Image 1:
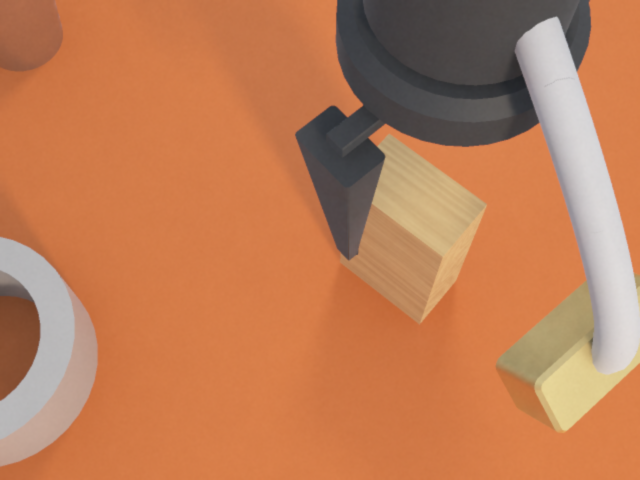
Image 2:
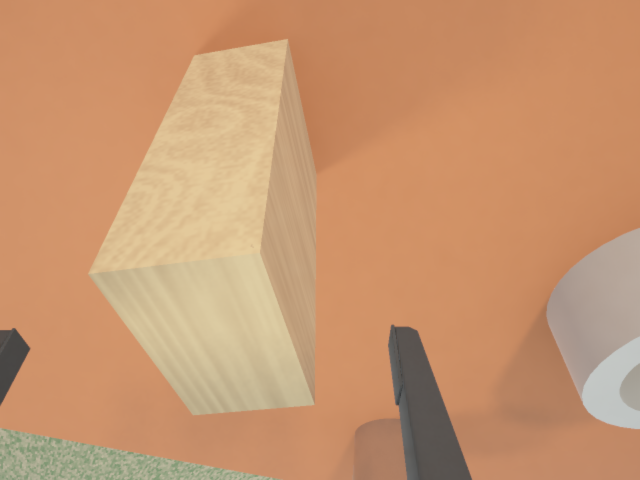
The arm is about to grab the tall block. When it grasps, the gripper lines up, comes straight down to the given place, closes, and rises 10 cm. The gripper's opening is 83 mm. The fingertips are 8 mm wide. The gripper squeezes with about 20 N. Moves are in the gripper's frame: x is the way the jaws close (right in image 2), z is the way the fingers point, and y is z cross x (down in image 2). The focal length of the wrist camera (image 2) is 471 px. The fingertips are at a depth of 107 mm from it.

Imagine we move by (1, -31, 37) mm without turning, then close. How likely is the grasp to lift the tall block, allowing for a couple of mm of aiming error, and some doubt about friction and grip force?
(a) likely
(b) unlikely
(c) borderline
c
